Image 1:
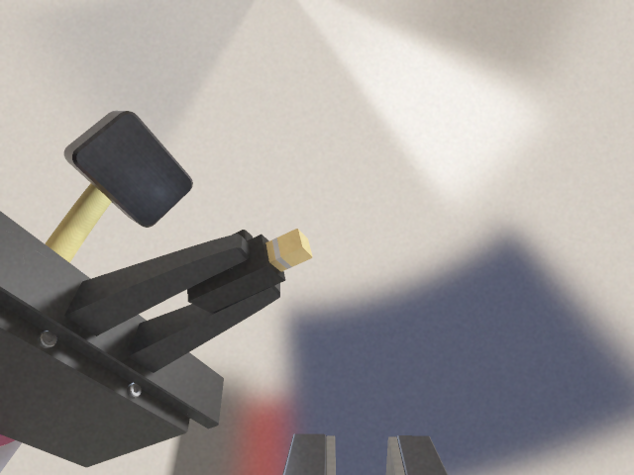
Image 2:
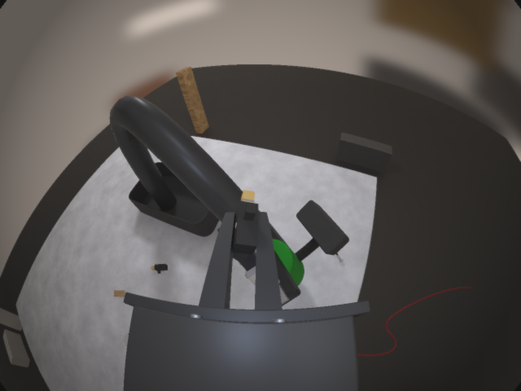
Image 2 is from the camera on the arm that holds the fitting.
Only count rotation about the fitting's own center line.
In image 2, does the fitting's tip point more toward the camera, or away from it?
away
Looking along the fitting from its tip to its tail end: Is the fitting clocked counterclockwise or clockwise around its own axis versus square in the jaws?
counterclockwise
